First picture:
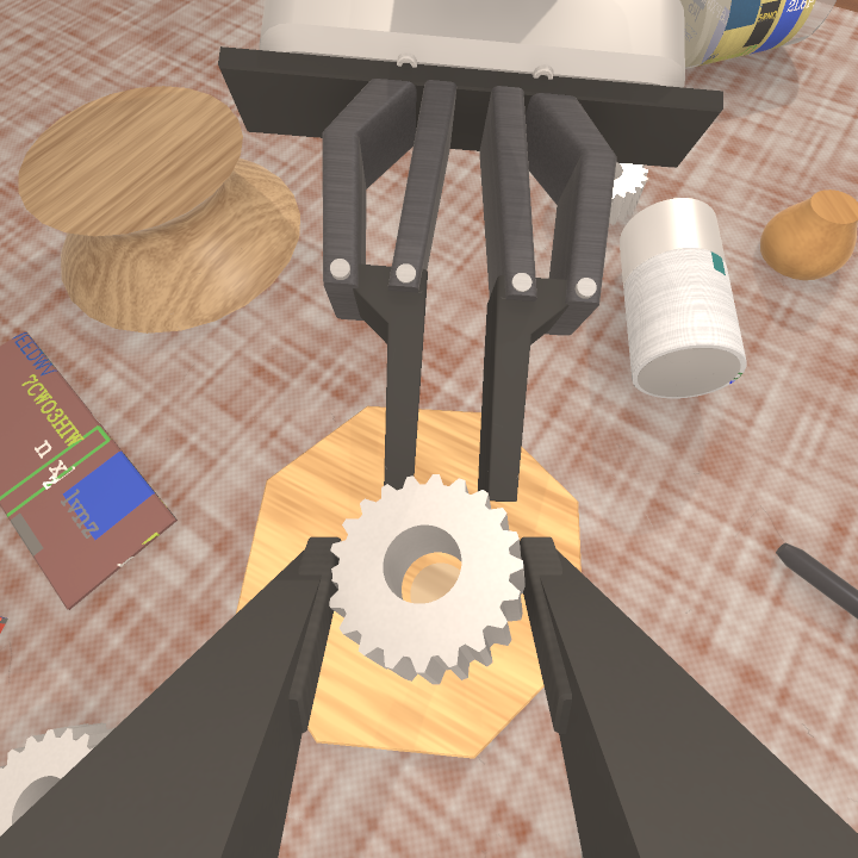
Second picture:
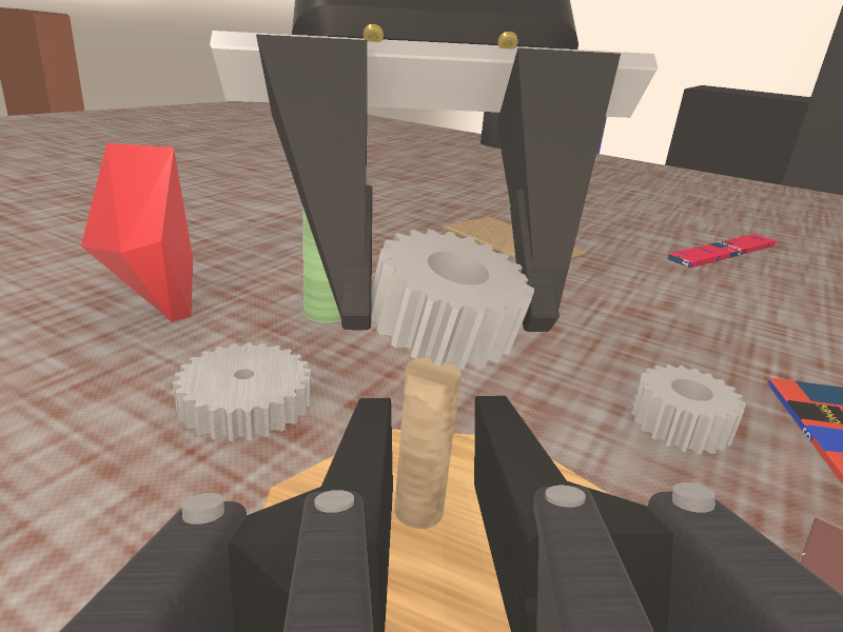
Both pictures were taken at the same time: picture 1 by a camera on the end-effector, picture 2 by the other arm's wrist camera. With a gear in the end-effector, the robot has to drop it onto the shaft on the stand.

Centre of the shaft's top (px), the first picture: (440, 593)
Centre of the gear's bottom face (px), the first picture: (436, 586)
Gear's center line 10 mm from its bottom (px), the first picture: (426, 570)
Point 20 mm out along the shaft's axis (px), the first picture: (439, 579)
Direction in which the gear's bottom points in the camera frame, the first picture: [0.18, 0.55, 0.82]
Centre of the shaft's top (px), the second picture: (433, 370)
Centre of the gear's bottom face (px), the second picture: (441, 320)
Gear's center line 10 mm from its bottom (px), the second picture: (453, 283)
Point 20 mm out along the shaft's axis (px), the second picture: (441, 292)
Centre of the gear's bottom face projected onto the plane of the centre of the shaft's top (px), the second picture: (436, 370)
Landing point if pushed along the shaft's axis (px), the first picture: (437, 595)
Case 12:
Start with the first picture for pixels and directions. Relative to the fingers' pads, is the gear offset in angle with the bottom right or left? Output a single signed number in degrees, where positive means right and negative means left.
10
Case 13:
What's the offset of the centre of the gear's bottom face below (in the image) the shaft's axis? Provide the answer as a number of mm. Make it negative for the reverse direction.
0.3
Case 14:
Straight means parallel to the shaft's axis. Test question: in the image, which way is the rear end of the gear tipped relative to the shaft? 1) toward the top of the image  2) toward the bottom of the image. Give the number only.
1
